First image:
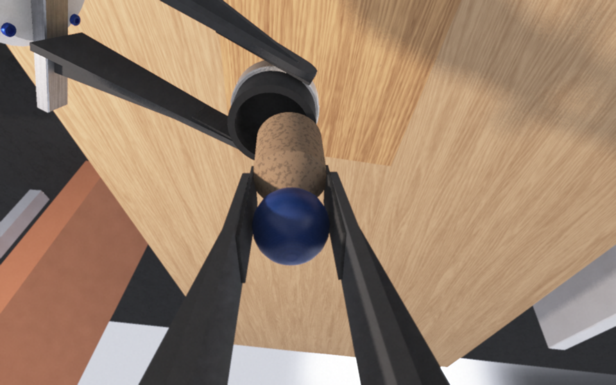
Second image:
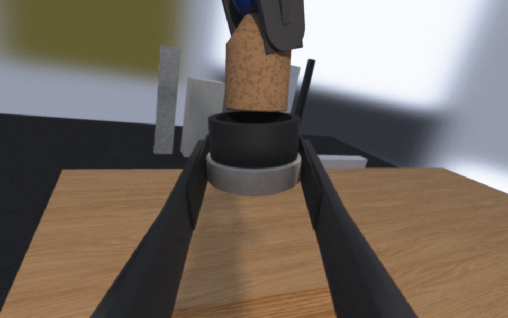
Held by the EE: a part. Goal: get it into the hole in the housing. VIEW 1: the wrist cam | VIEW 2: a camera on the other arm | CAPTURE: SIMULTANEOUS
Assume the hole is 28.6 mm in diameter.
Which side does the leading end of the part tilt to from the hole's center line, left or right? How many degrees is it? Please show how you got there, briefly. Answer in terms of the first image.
Leading end at (289, 140)
50 mm back along its center line: (291, 244)
If it were straight, that would be at (281, 236)
The difference has a component of 11.2 px right
At about 3.7 px/mm, that's 11.2 / 3.7 = 3.0 mm
Its tail end leans asin(3.0 / 50) = 3° that way, so its leading end points left
Answer: left, 3°

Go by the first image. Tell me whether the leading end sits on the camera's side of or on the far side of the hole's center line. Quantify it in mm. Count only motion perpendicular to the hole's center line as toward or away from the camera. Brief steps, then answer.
The first image: leading end at (289, 140), hole at (272, 128)
The second image: leading end at (256, 109), hole at (253, 116)
Let g be the gap along the axis, d the offset away from the first image's camera, and s the offset to the right in the first image
s ≈ 7.2 mm
In the first image it looks 3.1 mm out along the axis: 0.48 g + 0.87 d - 0.05 s = 3.1
In the second image it looks 2.9 mm out along the axis: 0.99 g + 0.04 d + 0.15 s = 2.9
Solving: g = 1.7 mm, d = 3.0 mm
Answer: far side, 3.0 mm

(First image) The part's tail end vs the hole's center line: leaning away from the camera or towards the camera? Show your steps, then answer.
Leading end at (289, 140)
50 mm back along its center line: (291, 244)
If it were straight, that would be at (281, 236)
The difference has a component of 7.6 px away from the camera
At about 2.49 px/mm, that's 7.6 / 2.49 = 3.1 mm
Its tail end leans asin(3.1 / 50) = 4° that way, so its leading end points towards the camera
Answer: away
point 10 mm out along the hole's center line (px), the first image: (269, 142)
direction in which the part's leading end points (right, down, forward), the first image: [-0.05, -0.69, 0.72]
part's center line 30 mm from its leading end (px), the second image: (259, 28)
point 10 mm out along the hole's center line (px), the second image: (253, 89)
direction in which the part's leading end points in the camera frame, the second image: [-0.04, 0.97, 0.24]
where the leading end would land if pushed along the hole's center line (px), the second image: (256, 113)
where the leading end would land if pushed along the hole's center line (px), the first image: (289, 138)
